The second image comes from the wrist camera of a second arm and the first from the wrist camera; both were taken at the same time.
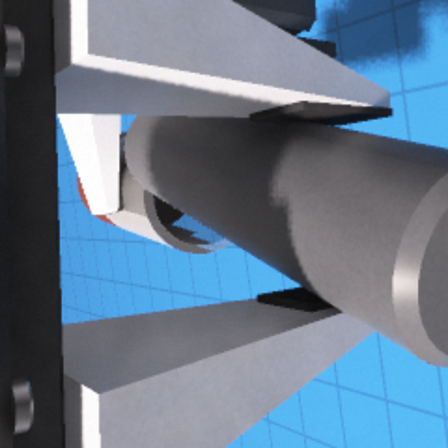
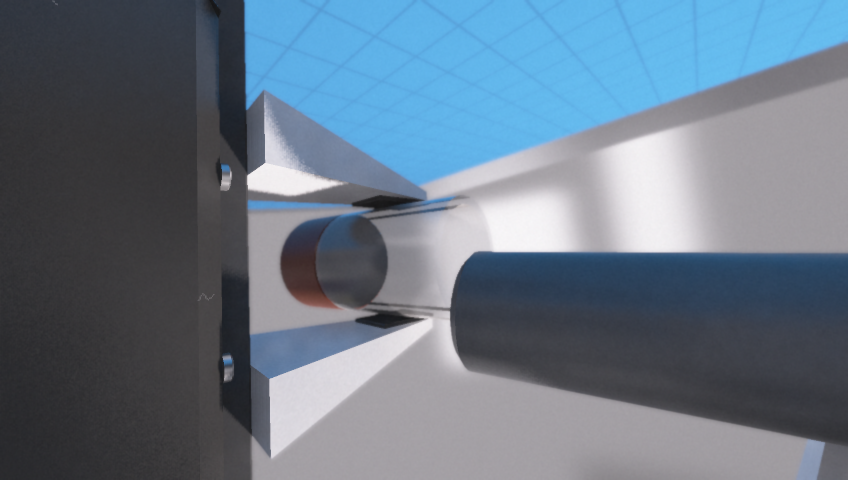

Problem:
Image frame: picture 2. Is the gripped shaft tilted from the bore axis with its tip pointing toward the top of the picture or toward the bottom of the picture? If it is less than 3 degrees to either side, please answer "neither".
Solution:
neither

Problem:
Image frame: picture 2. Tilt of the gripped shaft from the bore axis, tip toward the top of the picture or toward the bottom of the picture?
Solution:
Up

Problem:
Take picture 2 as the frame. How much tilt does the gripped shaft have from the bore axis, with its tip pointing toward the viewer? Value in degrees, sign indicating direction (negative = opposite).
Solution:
7

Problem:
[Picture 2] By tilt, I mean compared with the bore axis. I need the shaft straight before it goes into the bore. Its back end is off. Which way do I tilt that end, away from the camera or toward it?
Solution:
Toward the camera.

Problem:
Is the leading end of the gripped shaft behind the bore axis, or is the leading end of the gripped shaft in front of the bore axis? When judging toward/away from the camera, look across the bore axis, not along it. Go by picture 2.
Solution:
In front
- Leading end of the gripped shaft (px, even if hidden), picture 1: (175, 147)
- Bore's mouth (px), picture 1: (205, 192)
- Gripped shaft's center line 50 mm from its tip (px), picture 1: (261, 180)
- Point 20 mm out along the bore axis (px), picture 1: (238, 198)
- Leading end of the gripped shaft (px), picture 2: (470, 308)
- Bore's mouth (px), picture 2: (469, 257)
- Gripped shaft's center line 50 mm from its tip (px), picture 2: (770, 338)
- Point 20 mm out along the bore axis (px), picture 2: (542, 255)
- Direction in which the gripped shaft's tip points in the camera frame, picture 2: [-0.88, 0.01, 0.48]
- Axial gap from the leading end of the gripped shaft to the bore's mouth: 6.4 mm
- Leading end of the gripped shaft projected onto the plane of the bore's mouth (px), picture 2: (446, 307)
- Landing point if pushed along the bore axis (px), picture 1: (166, 146)
